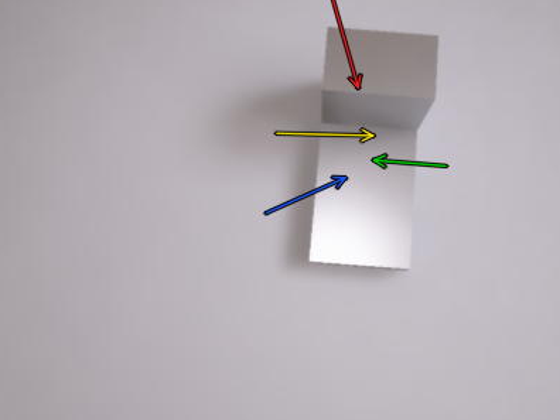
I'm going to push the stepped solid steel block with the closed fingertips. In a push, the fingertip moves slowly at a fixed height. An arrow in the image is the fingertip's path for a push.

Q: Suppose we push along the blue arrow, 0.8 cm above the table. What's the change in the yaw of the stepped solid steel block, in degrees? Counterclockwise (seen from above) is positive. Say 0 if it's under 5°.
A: 16
